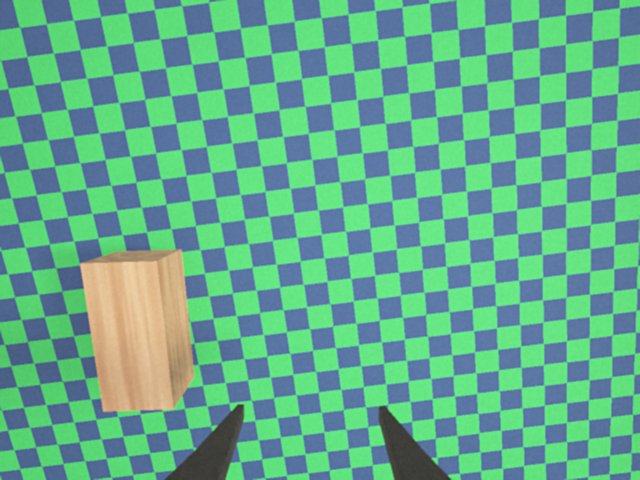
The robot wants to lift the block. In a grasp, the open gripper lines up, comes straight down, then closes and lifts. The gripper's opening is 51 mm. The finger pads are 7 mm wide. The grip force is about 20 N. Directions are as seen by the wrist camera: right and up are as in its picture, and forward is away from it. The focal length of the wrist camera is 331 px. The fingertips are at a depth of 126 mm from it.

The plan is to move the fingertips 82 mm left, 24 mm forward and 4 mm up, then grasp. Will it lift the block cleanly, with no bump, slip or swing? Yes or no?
No

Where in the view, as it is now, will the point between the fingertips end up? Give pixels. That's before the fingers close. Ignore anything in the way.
(131, 375)

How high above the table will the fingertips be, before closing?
31 mm

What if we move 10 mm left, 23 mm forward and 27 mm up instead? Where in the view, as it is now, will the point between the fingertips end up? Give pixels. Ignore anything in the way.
(291, 324)
